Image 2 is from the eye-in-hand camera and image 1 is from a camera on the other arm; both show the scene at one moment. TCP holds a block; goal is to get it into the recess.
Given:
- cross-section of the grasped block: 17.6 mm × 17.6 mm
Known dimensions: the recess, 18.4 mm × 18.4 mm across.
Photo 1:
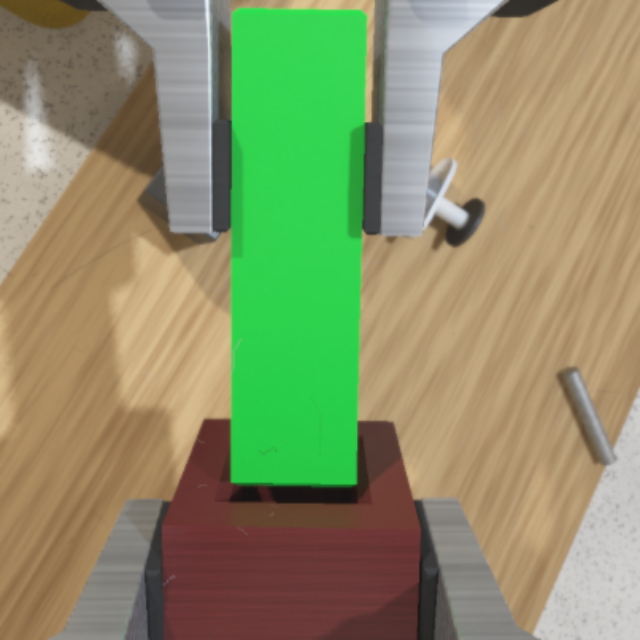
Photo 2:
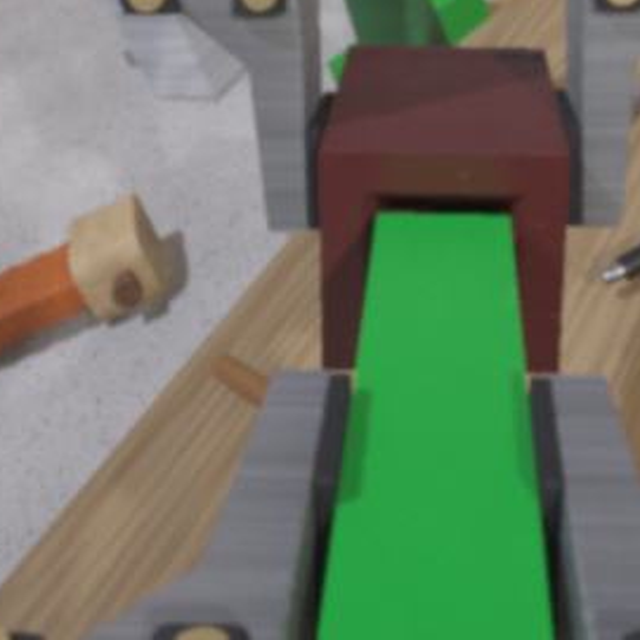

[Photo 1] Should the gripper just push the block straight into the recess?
Yes. It's lined up and straight, so slide it straight in.
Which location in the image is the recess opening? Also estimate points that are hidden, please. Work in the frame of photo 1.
[295, 465]
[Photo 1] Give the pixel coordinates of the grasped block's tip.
[295, 459]
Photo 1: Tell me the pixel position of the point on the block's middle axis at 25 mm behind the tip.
[297, 300]
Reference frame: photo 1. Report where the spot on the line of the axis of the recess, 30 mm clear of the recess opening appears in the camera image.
[298, 273]
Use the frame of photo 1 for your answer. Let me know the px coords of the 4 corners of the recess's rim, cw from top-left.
[242, 437], [352, 439], [359, 497], [227, 495]
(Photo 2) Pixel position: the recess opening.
[442, 266]
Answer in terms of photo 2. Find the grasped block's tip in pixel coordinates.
[442, 270]
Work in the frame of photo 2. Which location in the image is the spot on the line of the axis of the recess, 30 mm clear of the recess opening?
[439, 417]
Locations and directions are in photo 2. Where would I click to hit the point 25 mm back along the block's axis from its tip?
[440, 392]
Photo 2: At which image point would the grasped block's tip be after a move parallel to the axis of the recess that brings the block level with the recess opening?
[442, 266]
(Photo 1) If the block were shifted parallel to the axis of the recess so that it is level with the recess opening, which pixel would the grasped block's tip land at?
[295, 465]
